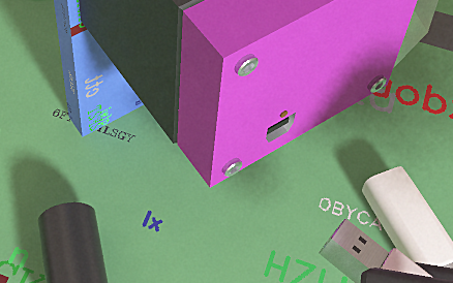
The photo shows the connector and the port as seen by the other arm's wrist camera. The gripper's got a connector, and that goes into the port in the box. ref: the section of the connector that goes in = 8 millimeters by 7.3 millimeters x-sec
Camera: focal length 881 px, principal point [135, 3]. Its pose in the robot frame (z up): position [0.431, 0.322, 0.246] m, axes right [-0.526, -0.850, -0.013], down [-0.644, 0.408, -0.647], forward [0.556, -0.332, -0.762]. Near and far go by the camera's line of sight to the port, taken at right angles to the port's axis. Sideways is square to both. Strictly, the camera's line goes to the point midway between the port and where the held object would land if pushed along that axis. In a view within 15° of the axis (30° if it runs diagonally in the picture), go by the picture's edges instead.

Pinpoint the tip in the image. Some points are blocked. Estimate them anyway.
[330, 236]
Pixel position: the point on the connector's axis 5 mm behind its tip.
[349, 251]
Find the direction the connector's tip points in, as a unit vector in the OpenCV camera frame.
[-0.76, -0.58, 0.29]
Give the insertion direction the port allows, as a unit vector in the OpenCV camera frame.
[-0.53, -0.64, 0.56]
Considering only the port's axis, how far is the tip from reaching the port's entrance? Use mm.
25.0 mm
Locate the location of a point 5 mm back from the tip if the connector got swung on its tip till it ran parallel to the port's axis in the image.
[345, 254]
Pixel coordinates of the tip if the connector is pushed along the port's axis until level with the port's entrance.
[263, 154]
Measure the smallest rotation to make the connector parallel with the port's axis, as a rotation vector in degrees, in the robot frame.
[0, 10, -18]
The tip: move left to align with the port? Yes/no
No
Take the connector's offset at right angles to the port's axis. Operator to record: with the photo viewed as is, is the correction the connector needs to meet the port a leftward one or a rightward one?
Rightward
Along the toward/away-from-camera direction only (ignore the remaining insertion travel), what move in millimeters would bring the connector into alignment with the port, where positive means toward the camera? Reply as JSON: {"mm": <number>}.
{"mm": 5.9}
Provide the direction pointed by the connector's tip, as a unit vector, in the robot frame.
[0.94, 0.31, 0.17]
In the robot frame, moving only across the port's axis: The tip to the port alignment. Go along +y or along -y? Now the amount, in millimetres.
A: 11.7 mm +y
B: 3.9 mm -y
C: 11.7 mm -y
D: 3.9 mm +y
B
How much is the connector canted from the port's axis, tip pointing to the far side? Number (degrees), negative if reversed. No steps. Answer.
-16.7
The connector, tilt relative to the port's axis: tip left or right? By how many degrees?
12.3° left
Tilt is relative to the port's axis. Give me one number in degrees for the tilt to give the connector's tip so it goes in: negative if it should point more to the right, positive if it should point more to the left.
-12.3°
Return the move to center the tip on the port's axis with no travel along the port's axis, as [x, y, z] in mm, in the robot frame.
[0.0, -3.9, 8.3]
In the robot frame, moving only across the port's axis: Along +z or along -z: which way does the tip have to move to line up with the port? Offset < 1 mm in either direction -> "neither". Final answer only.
+z
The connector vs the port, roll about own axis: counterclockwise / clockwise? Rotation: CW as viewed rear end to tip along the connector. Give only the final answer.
Clockwise
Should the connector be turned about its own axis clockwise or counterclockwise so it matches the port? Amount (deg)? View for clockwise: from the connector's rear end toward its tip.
20.6° counterclockwise
